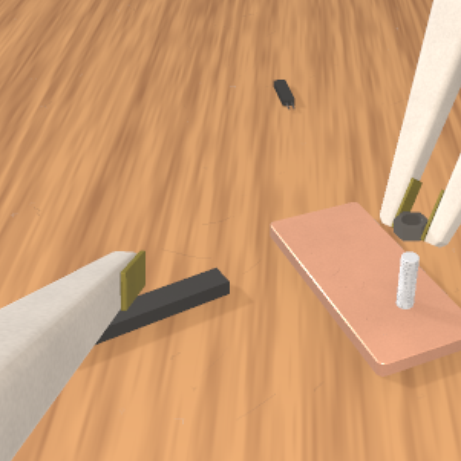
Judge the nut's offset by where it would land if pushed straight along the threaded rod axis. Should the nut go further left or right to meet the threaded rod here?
right

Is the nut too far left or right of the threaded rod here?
left

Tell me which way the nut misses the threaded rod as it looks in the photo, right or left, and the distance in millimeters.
Left, 0.8 millimeters

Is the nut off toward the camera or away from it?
away

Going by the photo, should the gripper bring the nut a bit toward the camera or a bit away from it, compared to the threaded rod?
A bit toward the camera, 2.6 mm.
